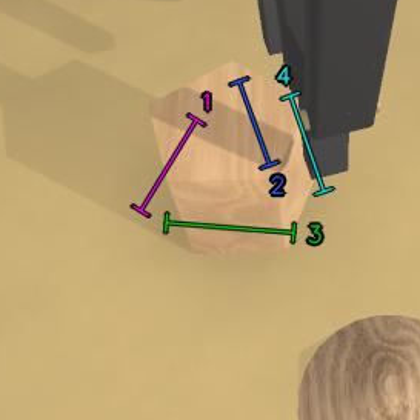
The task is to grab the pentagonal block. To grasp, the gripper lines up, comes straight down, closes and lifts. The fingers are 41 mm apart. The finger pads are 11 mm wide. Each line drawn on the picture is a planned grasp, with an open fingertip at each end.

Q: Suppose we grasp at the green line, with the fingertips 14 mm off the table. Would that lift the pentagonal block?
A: Yes.
